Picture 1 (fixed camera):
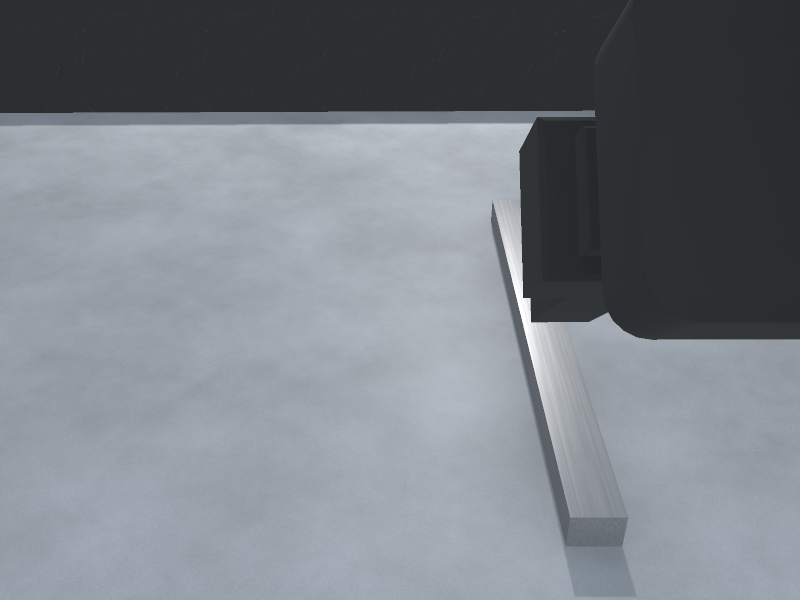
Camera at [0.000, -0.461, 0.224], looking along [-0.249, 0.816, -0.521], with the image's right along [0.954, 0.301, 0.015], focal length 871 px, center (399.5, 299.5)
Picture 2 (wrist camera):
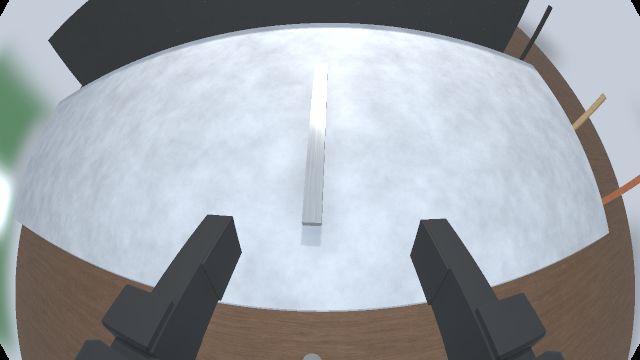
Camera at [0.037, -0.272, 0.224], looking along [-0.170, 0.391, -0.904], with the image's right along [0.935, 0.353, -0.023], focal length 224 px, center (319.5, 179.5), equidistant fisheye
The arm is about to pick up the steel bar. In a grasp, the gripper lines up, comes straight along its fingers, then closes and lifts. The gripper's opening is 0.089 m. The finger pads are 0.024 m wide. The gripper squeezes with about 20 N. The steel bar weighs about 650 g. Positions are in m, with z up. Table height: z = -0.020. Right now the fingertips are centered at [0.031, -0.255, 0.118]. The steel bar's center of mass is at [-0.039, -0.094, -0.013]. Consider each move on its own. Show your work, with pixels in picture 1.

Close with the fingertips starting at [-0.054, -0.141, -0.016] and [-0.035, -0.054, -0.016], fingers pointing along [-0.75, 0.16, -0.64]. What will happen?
Open fingertips: [491, 382] and [560, 296]
Their height above the table: 0.004 m
Way in: a finger hits the steel bar at [554, 385].
Answer: A finger hits the steel bar on the way in.

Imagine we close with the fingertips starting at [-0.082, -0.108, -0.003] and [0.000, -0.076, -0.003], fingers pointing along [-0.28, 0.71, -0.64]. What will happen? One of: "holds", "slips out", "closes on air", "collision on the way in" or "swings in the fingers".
Open fingertips: [450, 312] and [628, 307]
Their height above the table: 0.017 m
Way in: clear.
The fingers overlap it by 0.011 m from their tips.
Width at the pads: 0.021 m
Once gripped, the pads press on it head-on.
Weight: about 650 g
Center of mass: [540, 328]
The pads can hold that.
Answer: holds

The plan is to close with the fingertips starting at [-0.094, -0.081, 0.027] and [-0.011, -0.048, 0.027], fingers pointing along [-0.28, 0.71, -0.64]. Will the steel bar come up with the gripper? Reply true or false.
Open fingertips: [444, 228] and [618, 225]
Their height above the table: 0.047 m
Way in: clear.
Between the pads: nothing. They close 0.031 m to the side of it.
Answer: false

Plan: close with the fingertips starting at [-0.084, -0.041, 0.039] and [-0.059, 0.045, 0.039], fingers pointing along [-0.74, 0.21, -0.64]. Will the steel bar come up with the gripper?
Open fingertips: [483, 179] and [555, 130]
Their height above the table: 0.059 m
Way in: clear.
Between the pads: nothing. They close 0.046 m to the side of it.
Answer: No

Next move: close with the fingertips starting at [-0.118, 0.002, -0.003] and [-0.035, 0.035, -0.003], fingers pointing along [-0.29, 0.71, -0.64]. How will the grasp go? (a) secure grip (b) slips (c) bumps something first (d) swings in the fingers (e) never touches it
Open fingertips: [439, 209] and [584, 206]
Their height above the table: 0.017 m
Way in: clear.
The fingers overlap it by 0.011 m from their tips.
Width at the pads: 0.021 m
Once gripped, the pads press on it about 5° from head-on.
Weight: about 650 g
Center of mass: [540, 328]
That's more twist than the pads can resist.
Answer: d
